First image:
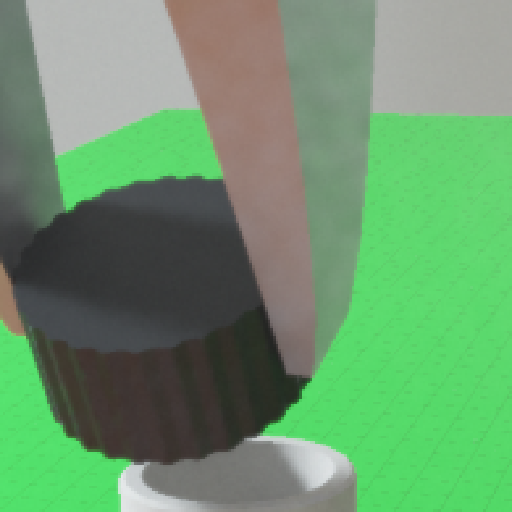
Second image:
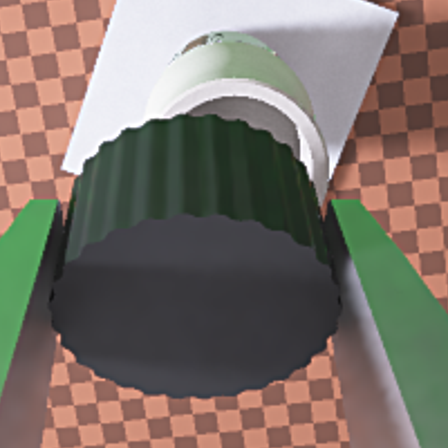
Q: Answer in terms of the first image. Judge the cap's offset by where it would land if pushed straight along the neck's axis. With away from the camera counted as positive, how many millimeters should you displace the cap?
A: -1.0 mm
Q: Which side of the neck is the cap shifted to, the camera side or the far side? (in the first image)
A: The far side, 1.0 mm.
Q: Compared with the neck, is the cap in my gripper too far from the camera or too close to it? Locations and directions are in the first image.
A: It's too far from the camera.
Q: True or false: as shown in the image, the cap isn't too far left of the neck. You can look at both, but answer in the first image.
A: False
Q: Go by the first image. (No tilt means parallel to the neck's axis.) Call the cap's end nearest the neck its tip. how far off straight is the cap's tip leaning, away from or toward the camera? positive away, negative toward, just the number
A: +24°
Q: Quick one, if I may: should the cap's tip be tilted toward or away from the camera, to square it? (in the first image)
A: Toward
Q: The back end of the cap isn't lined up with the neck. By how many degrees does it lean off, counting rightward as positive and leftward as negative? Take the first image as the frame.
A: -9°
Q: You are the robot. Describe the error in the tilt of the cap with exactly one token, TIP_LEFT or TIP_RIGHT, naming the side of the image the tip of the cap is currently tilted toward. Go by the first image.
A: TIP_RIGHT
